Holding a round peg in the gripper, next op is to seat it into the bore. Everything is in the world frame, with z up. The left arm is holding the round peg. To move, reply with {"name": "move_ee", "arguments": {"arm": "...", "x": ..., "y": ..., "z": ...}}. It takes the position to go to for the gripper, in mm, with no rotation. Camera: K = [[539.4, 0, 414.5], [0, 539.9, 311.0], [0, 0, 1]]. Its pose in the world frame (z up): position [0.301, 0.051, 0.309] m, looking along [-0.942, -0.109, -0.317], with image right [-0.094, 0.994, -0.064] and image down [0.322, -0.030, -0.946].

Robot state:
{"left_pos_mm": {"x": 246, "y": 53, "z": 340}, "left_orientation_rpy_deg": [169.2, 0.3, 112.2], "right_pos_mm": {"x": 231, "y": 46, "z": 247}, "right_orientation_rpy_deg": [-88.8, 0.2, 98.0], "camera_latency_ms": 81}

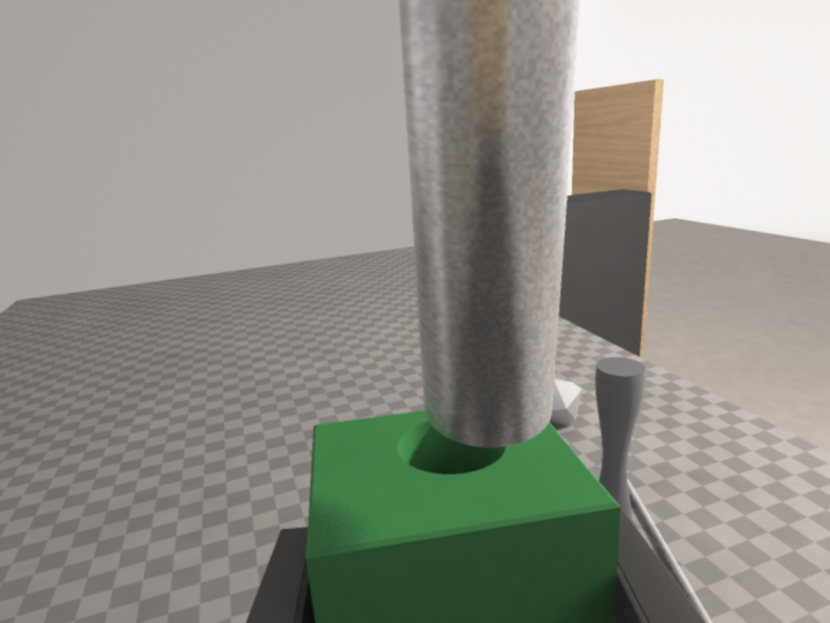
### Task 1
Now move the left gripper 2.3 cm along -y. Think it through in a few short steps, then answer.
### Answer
Now at {"x": 246, "y": 53, "z": 340}
Move by {"x": 0, "y": -23, "z": 0}
x: 246 + 0 = 246
y: 53 - 23 = 30
z: 340 + 0 = 340
Answer: {"name": "move_ee", "arguments": {"arm": "left", "x": 246, "y": 30, "z": 340}}
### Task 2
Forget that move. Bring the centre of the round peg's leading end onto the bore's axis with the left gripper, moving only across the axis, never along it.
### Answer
{"name": "move_ee", "arguments": {"arm": "left", "x": 234, "y": 47, "z": 340}}
